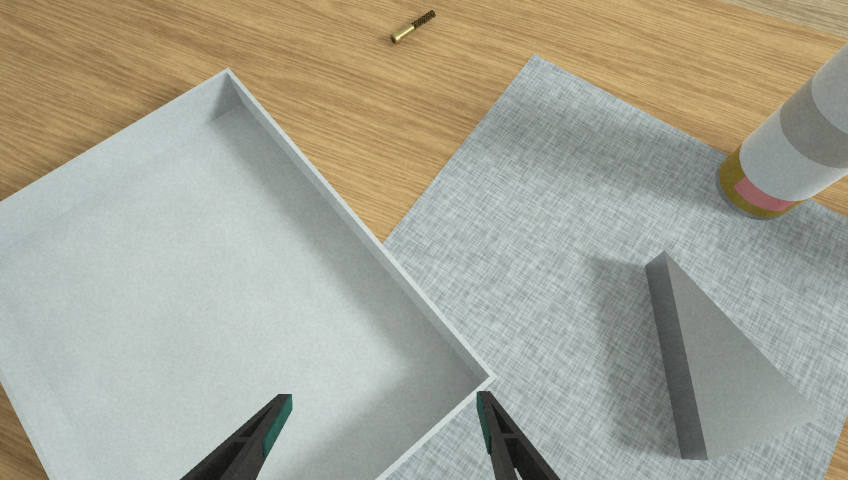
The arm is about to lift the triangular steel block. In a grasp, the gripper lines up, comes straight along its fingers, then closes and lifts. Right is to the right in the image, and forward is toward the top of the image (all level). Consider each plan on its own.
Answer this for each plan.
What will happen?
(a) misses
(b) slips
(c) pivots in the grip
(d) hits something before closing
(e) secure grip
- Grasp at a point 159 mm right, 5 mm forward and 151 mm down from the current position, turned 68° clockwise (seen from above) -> b
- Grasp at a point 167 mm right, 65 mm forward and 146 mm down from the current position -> c
